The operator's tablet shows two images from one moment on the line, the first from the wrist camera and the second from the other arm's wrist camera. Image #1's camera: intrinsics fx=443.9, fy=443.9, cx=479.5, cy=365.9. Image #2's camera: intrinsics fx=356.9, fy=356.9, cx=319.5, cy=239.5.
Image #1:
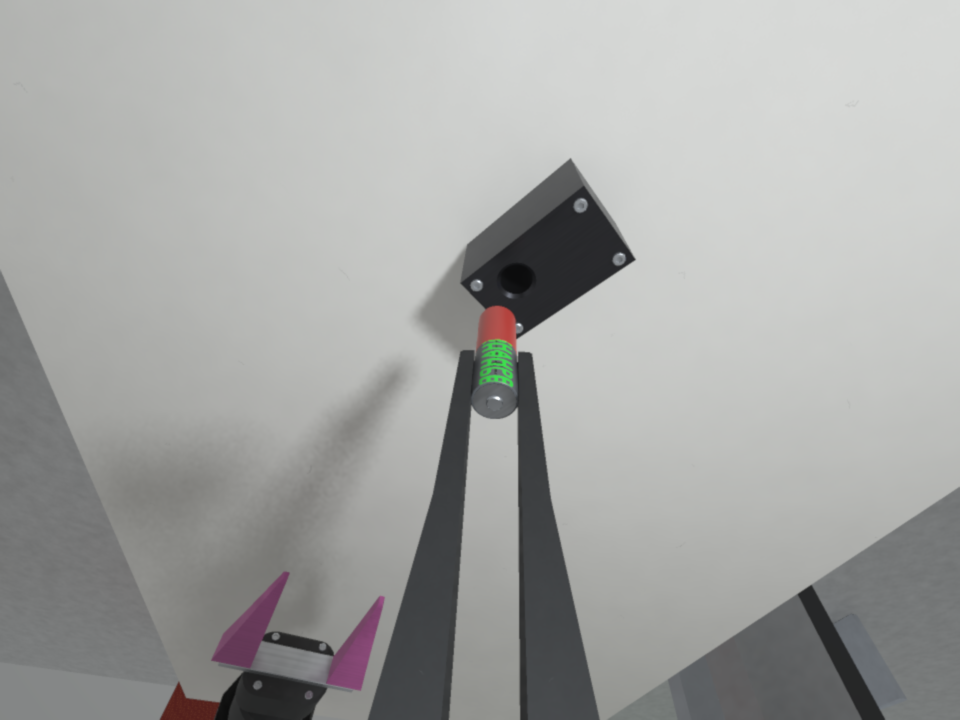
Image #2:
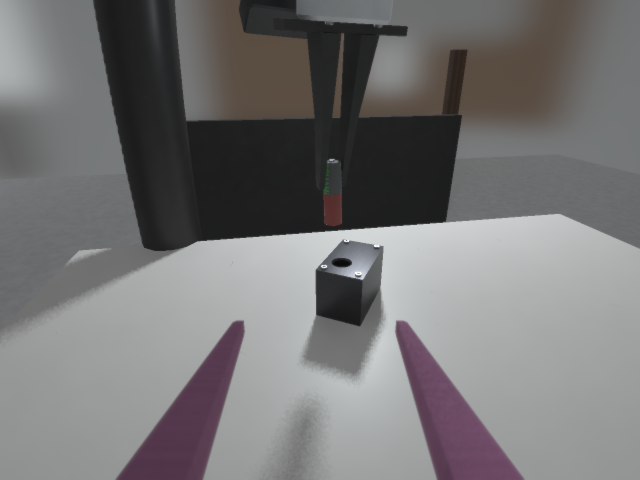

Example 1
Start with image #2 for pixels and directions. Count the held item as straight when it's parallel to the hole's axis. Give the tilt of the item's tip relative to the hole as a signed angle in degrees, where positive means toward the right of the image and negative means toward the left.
+2°
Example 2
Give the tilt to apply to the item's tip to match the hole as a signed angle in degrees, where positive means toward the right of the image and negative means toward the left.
-2°
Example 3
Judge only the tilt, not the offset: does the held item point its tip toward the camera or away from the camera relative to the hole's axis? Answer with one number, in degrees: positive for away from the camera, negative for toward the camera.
-3
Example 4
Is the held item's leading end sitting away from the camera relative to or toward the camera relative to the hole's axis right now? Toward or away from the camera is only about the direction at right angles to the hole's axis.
Toward
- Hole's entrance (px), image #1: (516, 281)
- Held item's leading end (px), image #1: (497, 322)
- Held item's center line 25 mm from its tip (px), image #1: (496, 356)
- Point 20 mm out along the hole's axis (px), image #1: (517, 302)
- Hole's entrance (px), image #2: (341, 262)
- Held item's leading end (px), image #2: (333, 223)
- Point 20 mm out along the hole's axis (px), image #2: (342, 241)
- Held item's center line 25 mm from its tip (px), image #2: (332, 193)
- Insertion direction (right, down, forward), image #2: [0.00, 0.91, 0.41]
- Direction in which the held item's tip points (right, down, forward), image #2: [0.03, 0.93, 0.36]
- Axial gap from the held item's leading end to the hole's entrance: 0.0378 m
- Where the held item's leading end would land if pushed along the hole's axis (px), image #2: (332, 263)
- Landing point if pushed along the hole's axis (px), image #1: (498, 278)
